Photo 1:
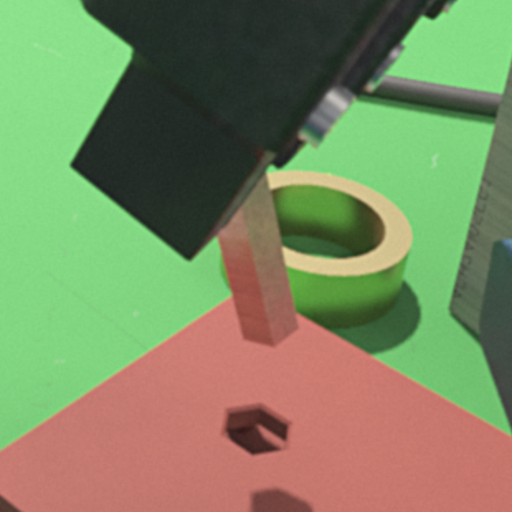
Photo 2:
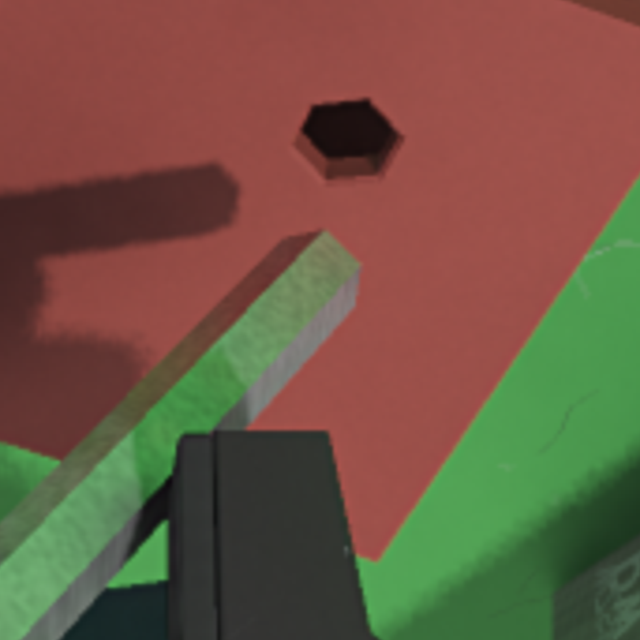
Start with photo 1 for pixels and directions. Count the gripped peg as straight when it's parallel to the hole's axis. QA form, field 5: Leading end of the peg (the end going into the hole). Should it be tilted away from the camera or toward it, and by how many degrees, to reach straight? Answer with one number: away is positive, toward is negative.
-19.9°

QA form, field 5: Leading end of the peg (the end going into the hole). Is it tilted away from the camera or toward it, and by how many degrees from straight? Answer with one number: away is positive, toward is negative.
19.9°

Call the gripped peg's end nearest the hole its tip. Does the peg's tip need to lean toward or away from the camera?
It needs to lean toward the camera.

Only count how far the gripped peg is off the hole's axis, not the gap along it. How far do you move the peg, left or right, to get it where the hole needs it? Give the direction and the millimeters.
0.8 mm right

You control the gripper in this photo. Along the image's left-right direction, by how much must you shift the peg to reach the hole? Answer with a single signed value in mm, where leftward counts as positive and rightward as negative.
-0.8 mm

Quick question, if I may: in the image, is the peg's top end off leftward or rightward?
It is off 13.1° leftward.

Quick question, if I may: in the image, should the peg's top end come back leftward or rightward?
It should come back 13.1° rightward.

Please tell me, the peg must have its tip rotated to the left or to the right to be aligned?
To the left.

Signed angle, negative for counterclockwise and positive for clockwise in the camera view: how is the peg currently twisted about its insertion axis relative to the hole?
-16.8°

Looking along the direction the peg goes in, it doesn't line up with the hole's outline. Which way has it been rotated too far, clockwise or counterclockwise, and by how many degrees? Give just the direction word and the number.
counterclockwise 16.8

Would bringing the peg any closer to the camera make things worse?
Yes

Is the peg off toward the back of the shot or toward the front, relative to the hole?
Toward the front
